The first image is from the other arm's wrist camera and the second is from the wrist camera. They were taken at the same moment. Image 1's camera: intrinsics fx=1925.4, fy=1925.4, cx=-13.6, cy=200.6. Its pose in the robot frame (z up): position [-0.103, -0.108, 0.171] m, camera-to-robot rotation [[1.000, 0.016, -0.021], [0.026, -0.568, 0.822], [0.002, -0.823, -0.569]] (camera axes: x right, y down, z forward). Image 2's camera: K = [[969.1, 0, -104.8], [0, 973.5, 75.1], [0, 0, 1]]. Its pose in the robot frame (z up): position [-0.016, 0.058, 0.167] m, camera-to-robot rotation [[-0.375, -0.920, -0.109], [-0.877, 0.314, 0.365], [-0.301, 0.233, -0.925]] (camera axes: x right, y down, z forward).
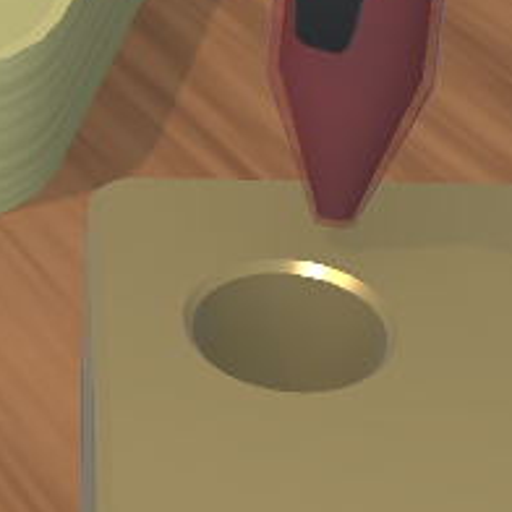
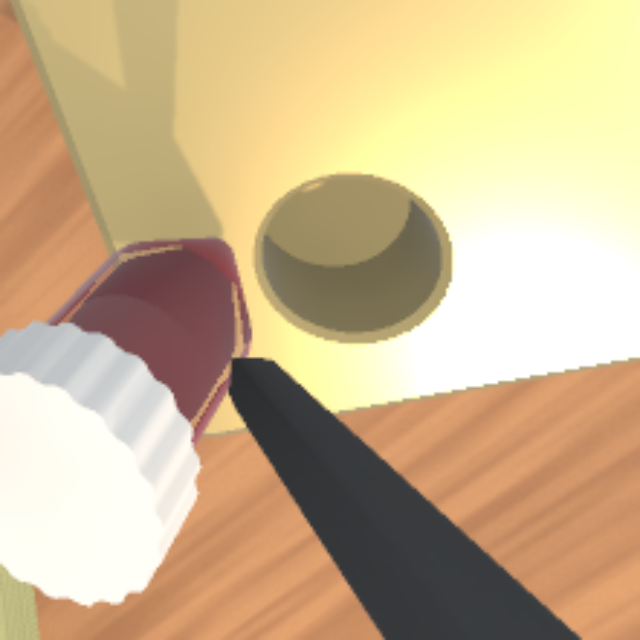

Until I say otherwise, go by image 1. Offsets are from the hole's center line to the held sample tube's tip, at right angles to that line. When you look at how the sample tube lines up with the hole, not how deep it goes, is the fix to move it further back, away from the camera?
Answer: No
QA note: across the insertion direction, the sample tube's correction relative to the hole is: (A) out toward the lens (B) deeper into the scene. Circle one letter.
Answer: A
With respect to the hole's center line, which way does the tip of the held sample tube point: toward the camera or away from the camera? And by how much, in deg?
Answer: 19° toward
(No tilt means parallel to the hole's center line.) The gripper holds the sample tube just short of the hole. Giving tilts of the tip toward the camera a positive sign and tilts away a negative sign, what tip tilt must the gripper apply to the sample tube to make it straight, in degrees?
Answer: -19°
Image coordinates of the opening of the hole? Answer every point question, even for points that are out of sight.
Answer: (290, 323)
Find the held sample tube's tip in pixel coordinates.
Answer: (334, 222)
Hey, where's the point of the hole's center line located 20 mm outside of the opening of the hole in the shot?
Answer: (307, 171)
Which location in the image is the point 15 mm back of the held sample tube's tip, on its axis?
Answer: (347, 95)
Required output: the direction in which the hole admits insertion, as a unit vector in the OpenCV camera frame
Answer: [0.00, 0.82, 0.57]
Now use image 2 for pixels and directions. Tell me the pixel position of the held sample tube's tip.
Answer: (216, 254)
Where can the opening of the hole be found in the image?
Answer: (350, 260)
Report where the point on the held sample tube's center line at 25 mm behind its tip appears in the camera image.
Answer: (143, 349)
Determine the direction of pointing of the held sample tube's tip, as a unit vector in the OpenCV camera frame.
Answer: [0.58, -0.28, 0.77]
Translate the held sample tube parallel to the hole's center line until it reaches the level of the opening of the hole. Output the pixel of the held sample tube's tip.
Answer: (216, 245)
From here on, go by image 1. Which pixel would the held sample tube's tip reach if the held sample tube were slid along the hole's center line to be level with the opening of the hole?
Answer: (331, 243)
